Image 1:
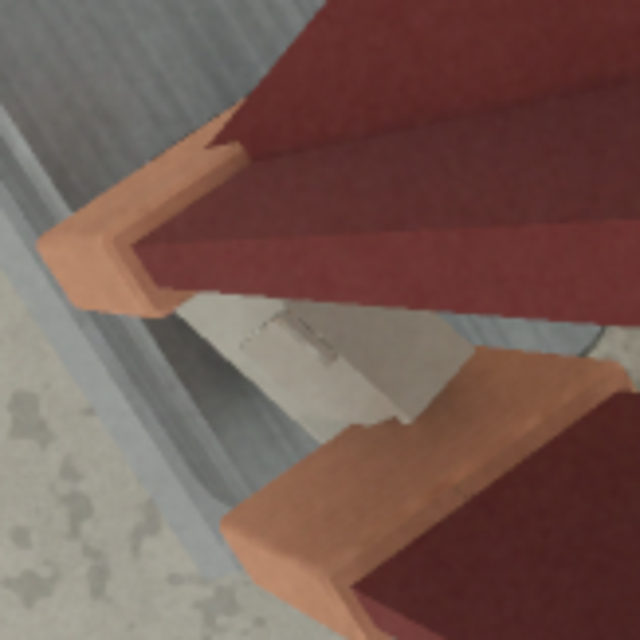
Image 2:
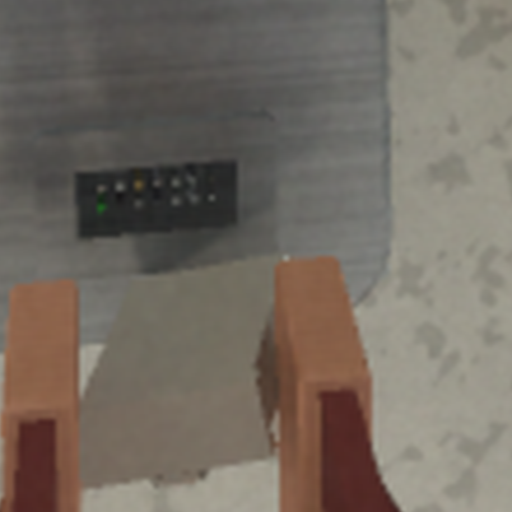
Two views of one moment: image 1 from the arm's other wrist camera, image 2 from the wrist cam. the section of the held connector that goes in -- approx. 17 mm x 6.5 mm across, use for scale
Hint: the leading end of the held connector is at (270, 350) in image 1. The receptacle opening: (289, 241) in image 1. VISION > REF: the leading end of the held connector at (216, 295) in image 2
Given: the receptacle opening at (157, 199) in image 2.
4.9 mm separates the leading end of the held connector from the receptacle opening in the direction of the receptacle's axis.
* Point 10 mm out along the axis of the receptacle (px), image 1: (333, 240)
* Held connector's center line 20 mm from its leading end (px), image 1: (328, 308)
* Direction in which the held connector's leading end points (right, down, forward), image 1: [-0.02, 0.20, 0.98]
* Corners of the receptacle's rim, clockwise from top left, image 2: (75, 173), (237, 159), (238, 225), (76, 240)
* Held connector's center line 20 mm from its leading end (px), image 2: (178, 405)
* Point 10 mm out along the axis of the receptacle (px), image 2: (161, 244)
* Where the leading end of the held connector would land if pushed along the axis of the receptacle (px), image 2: (212, 272)
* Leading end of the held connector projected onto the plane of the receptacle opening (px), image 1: (251, 346)
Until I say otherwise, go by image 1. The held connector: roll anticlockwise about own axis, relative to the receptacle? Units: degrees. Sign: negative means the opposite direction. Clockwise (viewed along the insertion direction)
12
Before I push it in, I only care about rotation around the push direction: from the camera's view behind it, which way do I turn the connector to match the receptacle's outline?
Clockwise
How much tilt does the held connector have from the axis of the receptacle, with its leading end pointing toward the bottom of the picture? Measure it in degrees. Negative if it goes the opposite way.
12
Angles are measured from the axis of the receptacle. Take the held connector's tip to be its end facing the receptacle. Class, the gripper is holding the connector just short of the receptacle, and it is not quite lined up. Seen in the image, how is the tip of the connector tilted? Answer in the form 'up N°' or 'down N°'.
down 12°
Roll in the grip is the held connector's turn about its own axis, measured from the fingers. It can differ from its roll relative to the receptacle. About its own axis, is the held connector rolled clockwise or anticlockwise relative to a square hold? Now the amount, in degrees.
Anticlockwise, 12°
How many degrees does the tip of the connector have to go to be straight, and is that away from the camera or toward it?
9°, toward the camera
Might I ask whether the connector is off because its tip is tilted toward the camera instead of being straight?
No
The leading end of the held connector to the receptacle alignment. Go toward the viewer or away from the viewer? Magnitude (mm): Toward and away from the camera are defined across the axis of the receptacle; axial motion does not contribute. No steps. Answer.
Away, 3 mm
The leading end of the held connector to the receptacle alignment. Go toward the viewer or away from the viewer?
Away
